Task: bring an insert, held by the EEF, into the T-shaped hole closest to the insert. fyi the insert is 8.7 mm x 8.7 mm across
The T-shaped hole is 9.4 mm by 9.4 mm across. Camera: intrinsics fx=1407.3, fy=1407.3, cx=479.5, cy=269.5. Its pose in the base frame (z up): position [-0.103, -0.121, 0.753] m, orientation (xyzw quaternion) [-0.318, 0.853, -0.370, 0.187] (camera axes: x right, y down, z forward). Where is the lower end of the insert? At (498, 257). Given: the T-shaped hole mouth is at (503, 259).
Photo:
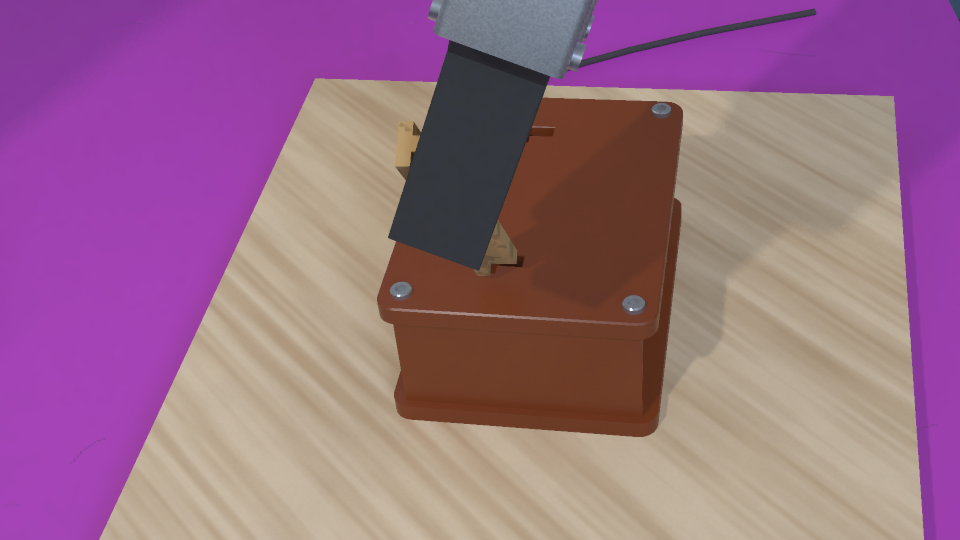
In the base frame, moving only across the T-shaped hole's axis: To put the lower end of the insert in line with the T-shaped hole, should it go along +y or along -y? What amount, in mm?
-y, 4 mm
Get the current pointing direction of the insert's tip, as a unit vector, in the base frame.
[0.25, -0.47, -0.85]
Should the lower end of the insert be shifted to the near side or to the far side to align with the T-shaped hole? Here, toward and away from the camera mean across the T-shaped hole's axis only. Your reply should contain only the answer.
far side
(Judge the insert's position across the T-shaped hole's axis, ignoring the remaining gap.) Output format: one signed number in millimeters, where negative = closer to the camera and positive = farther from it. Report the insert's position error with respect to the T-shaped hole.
-5
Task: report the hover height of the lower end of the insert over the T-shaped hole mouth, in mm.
5 mm
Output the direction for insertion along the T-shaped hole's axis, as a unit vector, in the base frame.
[0.00, 0.00, -1.00]
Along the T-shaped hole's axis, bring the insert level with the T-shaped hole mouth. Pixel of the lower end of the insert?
(499, 275)
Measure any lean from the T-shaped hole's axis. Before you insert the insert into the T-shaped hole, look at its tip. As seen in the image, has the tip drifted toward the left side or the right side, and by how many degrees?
The right side, 9.8 degrees
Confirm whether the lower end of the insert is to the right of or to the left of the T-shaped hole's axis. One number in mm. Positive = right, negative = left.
-1
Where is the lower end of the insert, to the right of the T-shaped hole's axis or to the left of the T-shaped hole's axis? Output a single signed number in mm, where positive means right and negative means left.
-1
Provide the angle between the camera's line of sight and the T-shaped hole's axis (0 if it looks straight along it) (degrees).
49.3°
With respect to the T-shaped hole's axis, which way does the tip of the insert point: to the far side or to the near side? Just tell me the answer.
far side
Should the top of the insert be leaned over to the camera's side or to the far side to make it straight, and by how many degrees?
To the far side, 30.9 degrees.
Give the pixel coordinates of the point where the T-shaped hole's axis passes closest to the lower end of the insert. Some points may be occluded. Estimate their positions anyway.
(501, 241)
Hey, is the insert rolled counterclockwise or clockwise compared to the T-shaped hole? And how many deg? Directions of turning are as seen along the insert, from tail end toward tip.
counterclockwise, 1.8°
